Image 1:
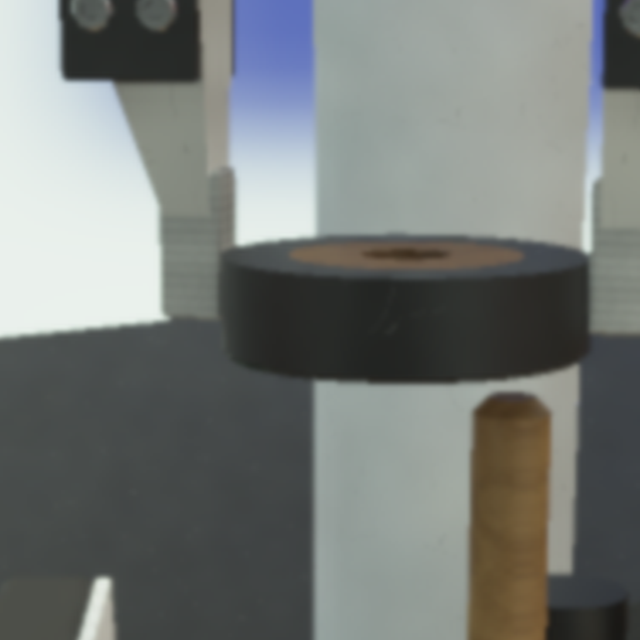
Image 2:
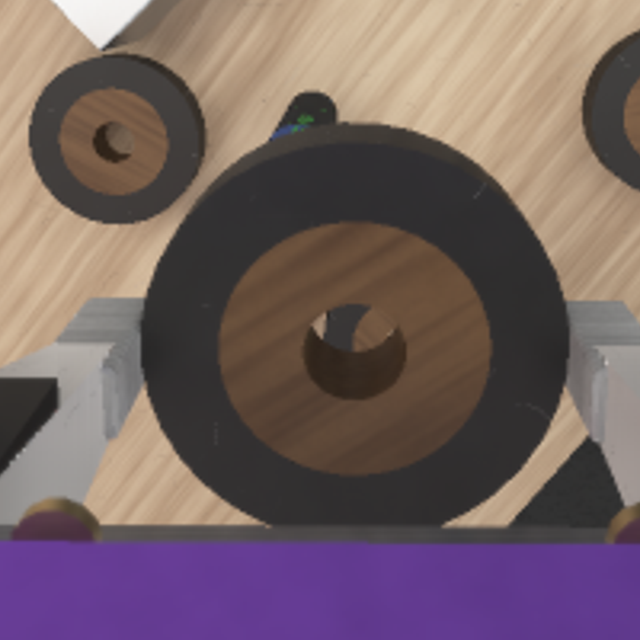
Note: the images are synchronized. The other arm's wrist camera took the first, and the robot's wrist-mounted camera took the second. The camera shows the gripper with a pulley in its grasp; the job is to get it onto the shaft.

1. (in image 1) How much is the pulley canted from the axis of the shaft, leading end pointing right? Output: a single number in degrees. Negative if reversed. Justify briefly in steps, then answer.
Leading end at [405, 353]
10 mm back along its center line: [406, 272]
If it were straight, that would be at [406, 272]
The difference has a component of 0.6 px left
At about 8.15 px/mm, that's 0.6 / 8.15 = 0.1 mm
Its tail end leans asin(0.1 / 10) = 1° that way, so its leading end points right
=> 1
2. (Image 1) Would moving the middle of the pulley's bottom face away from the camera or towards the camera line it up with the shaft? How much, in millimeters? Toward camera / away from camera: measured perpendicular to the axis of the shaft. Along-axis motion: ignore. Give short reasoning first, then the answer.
Image 1: leading end at [405, 353], shaft at [512, 396]
Image 2: leading end at [354, 308], shaft at [245, 288]
Let g be the gap along the axis, d the offset away from image 1's camera, and s the offset to the right in image 1
s ≈ -13.2 mm
In image 1 it looks 5.0 mm out along the axis: 0.98 g + 0.2 d + 0.01 s = 5.0
In image 2 it looks -2.2 mm out along the axis: 0.36 g + 0.8 d + 0.48 s = -2.2
Solving: g = 4.6 mm, d = 3.1 mm
=> towards, 3.1 mm
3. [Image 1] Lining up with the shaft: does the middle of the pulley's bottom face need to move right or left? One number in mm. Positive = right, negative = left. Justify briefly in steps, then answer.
Leading end at [405, 353], shaft at [512, 396]
Gap along the axis ≈ 4.5 mm
Pushed straight on, it lands at [405, 388]
Its miss has a component of 107.1 px left
Scale that way ≈ 8.09 px/mm
Offset = 107.1 / 8.09 = 13.2 mm
=> 13.2
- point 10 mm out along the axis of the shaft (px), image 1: [514, 315]
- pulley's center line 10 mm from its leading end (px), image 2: [354, 344]
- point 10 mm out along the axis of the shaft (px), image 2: [234, 318]
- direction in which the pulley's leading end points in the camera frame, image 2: [0.00, -0.22, 0.98]
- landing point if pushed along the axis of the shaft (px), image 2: [355, 295]
